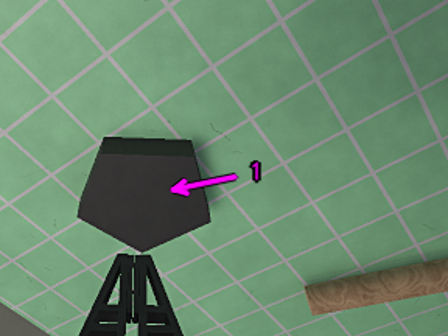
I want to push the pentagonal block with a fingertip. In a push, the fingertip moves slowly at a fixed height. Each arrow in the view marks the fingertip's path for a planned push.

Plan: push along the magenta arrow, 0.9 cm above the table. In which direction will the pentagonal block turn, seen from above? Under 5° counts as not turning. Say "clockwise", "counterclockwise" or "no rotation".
no rotation
